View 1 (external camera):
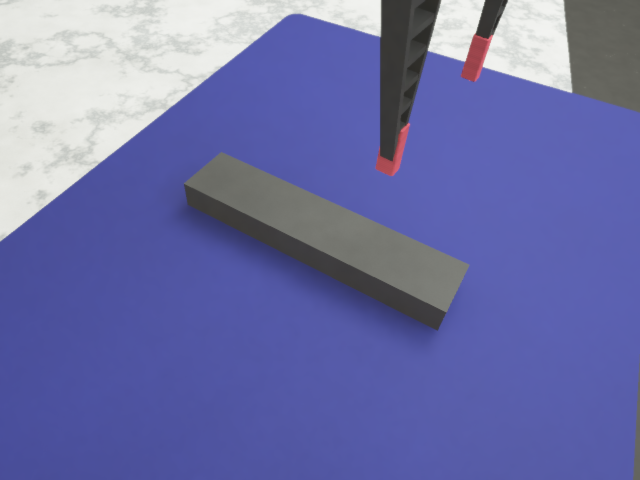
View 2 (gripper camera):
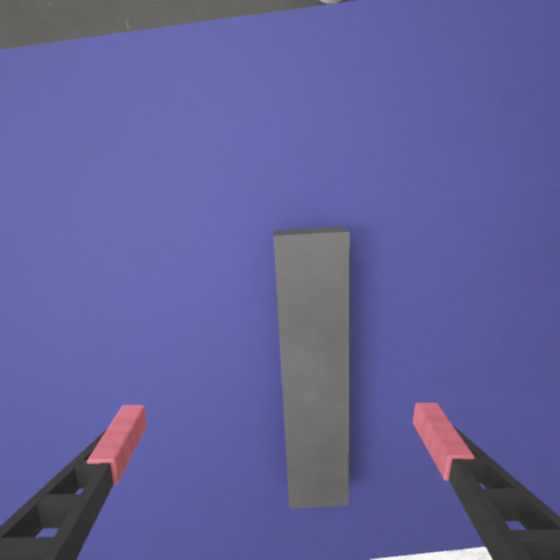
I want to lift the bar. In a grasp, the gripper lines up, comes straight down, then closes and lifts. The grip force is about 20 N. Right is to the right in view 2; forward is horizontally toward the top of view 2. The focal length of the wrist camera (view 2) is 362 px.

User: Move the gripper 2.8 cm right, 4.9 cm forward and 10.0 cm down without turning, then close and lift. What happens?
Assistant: It's held firmly, and lifts cleanly.

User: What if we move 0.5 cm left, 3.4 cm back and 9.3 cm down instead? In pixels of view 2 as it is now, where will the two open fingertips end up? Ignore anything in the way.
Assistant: (194, 366) and (346, 365)

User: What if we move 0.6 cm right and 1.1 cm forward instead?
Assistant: (160, 389) and (433, 387)
